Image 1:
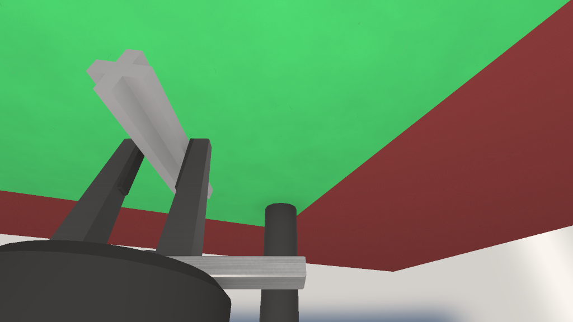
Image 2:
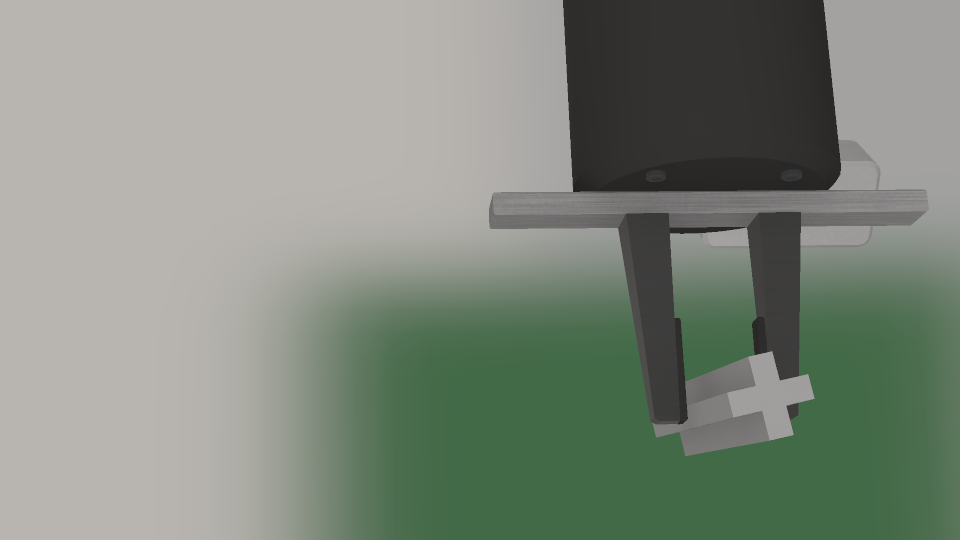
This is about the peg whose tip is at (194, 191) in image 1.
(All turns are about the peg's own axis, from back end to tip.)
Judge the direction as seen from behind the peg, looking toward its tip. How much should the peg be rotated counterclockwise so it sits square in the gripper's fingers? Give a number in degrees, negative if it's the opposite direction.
+12

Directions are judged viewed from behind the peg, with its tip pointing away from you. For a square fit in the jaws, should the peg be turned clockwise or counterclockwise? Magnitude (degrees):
counterclockwise, 12 degrees

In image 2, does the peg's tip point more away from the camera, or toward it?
toward
